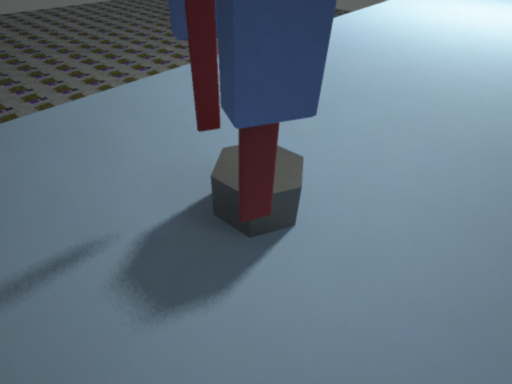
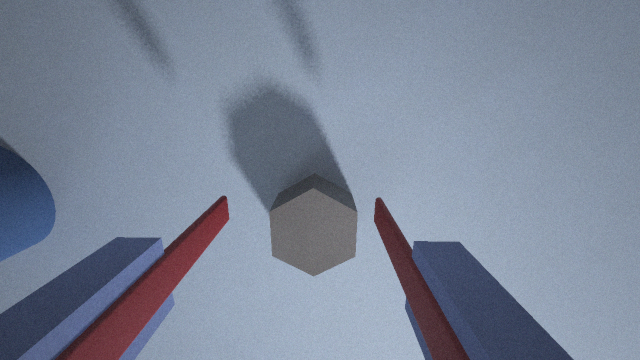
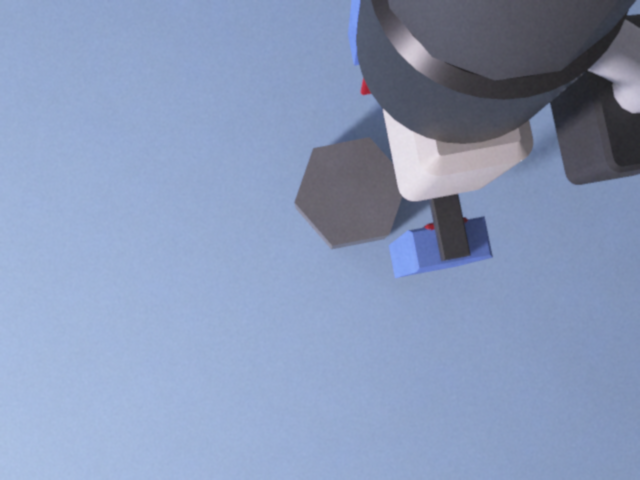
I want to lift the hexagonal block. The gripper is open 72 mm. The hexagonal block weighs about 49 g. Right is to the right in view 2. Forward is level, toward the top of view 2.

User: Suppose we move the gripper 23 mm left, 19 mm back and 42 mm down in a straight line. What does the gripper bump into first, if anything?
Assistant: The hexagonal block
